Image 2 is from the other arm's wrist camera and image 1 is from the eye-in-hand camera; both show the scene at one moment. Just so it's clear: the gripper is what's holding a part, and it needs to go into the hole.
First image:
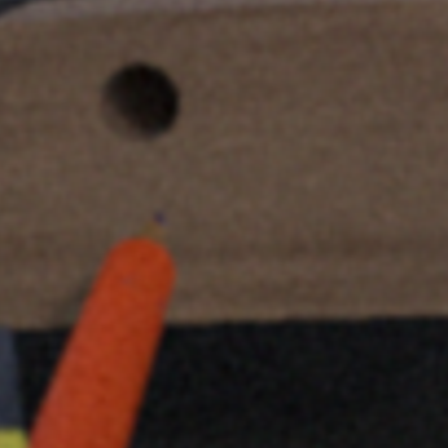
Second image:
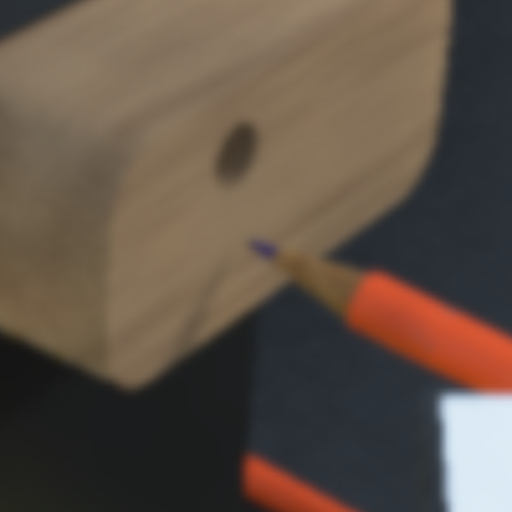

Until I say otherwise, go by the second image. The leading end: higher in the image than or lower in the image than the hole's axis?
lower
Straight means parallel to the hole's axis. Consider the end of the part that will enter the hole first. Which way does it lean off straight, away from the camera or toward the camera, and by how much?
Toward the camera, 5°
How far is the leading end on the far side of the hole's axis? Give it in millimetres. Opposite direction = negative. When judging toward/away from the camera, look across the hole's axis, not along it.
8.8
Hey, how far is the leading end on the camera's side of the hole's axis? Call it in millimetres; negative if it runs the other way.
-8.8
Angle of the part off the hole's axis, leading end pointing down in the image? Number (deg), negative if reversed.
-4
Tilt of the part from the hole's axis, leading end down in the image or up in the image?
up
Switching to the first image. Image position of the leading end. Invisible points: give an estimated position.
(159, 217)
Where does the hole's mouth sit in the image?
(140, 102)
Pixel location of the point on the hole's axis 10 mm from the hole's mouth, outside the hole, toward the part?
(123, 118)
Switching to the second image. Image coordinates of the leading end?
(249, 242)
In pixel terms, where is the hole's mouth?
(236, 156)
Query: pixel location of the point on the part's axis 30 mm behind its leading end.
(444, 340)
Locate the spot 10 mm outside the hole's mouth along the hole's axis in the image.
(300, 181)
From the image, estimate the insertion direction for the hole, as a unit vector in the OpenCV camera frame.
[-0.82, -0.36, 0.45]
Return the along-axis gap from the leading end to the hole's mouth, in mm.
1.9 mm
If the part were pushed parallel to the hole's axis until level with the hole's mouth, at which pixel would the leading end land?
(238, 237)
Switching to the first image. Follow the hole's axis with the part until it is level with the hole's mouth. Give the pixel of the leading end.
(162, 213)
